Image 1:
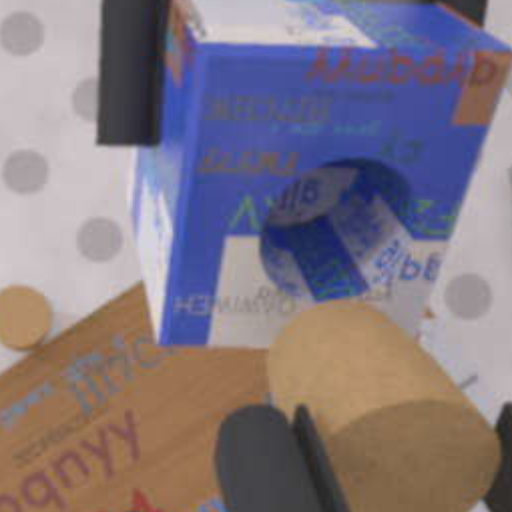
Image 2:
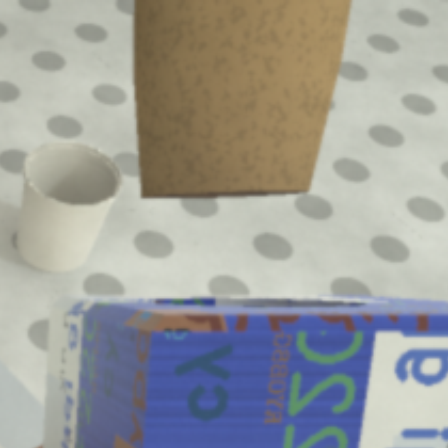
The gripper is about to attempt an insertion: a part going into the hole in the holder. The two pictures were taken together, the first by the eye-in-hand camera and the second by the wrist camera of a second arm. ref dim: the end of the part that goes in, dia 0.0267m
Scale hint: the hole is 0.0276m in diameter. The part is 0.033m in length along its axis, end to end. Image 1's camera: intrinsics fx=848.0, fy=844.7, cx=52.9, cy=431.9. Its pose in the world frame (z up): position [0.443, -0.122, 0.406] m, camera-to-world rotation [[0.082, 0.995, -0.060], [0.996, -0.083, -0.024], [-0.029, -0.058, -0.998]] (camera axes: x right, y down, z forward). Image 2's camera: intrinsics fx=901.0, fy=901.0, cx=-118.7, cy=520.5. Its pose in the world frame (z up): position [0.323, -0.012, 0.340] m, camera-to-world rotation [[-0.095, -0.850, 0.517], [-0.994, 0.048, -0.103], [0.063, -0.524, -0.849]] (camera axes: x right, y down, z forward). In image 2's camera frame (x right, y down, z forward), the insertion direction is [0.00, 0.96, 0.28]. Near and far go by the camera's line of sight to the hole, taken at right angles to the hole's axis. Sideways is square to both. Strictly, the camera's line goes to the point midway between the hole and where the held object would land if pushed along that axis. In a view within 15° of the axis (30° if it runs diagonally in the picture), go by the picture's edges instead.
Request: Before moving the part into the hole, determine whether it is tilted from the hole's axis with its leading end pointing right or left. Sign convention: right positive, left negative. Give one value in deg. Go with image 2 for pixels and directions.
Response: 0.6

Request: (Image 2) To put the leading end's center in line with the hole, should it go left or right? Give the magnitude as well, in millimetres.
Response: Right, 4.5 mm

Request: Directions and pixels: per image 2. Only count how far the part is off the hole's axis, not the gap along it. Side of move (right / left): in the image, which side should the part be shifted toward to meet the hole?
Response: Right

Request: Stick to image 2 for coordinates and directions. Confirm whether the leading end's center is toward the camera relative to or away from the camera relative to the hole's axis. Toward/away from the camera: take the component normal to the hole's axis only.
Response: Away

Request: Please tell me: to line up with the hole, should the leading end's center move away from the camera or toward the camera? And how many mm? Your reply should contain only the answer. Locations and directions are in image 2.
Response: Toward, 15.5 mm
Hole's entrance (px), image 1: (337, 234)
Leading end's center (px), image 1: (331, 356)
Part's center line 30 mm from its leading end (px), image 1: (391, 466)
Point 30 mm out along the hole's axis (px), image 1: (394, 325)
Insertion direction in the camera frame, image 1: [-0.02, -0.63, 0.78]
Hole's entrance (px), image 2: (247, 302)
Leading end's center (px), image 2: (222, 195)
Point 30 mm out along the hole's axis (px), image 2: (275, 45)
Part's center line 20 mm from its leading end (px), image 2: (236, 38)
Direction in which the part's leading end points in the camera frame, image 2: [0.02, 0.95, 0.30]
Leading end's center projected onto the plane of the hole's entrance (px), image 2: (212, 297)
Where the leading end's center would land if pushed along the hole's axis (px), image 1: (310, 313)

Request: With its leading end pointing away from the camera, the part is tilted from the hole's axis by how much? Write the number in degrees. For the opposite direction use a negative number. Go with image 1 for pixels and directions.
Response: 0.4

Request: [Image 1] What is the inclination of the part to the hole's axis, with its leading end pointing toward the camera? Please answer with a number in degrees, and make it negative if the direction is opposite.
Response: -0.4
